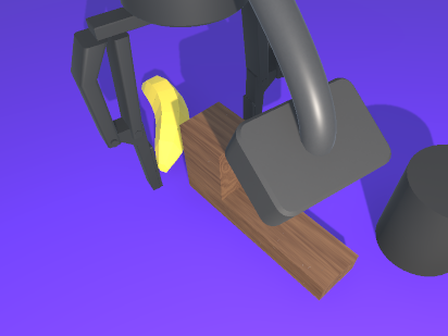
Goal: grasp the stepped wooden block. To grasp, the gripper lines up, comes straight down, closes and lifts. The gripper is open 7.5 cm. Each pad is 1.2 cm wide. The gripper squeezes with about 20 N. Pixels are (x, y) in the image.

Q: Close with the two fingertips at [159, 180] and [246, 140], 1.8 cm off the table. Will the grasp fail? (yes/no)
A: no
